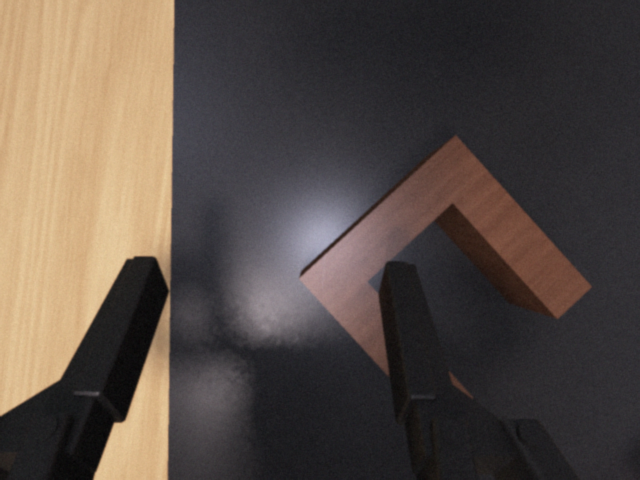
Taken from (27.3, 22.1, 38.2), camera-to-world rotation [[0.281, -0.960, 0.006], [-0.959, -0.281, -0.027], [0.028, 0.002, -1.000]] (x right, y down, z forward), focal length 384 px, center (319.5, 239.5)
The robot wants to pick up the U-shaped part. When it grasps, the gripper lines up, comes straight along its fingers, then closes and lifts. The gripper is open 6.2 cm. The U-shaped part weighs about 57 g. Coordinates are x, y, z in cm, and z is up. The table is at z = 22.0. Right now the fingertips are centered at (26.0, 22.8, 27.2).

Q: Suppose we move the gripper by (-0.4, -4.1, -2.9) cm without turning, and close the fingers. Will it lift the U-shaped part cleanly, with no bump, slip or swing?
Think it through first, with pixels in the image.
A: Open fingertips: (300, 307) and (470, 310)
Their height above the table: 2.3 cm
Way in: clear.
The fingers overlap it by 1.9 cm from their tips.
Width at the pads: 4.4 cm
Once gripped, the pads press on it head-on.
Weight: about 57 g
Center of mass: (421, 266)
The pads can hold that.
Answer: Yes
